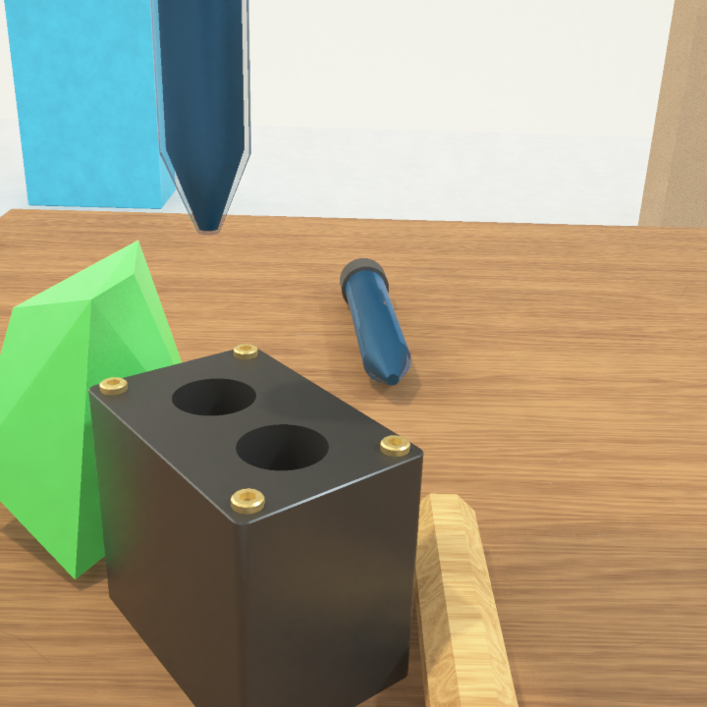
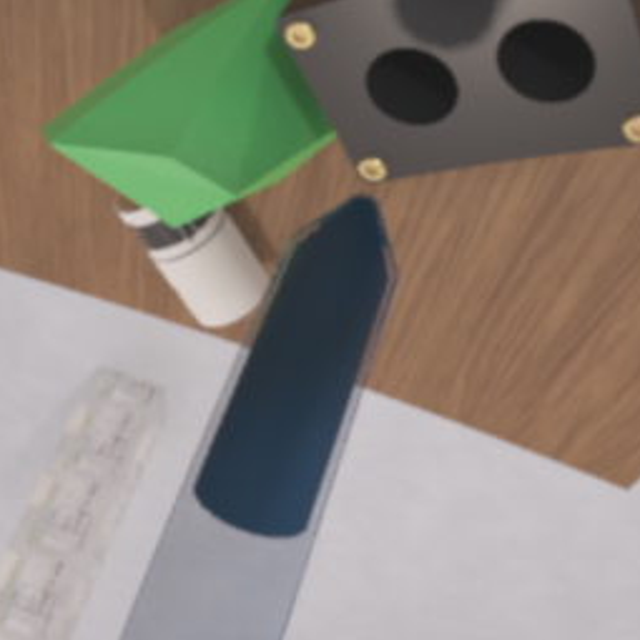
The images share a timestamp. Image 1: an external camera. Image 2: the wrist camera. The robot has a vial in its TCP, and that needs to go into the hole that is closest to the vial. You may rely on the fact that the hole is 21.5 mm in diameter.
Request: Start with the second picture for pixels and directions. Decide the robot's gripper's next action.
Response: It's lined up and straight, so guide it straight in.
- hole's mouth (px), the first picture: (214,396)
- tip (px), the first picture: (208,231)
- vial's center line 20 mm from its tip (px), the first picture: (205,146)
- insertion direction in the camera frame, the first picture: [-0.03, 0.92, 0.40]
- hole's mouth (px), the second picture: (411,87)
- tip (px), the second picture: (365,202)
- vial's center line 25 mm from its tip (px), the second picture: (331,292)
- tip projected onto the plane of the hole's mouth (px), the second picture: (411,87)
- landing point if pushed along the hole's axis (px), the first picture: (214,396)
